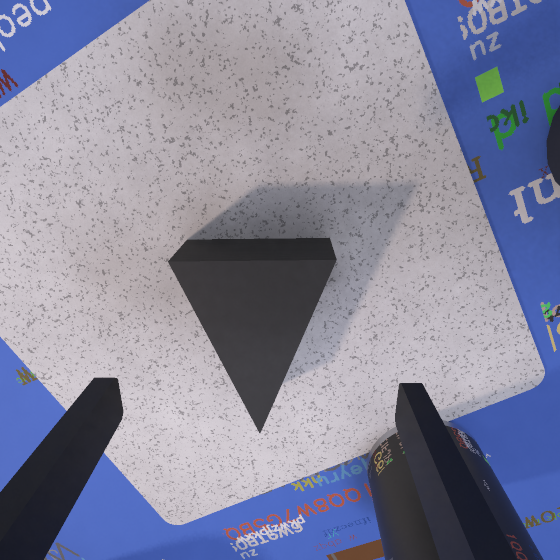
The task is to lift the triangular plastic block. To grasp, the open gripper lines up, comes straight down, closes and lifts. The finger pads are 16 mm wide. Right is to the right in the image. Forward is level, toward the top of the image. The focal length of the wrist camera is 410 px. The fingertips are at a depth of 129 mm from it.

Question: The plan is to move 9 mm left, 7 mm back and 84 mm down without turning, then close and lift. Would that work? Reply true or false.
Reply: true
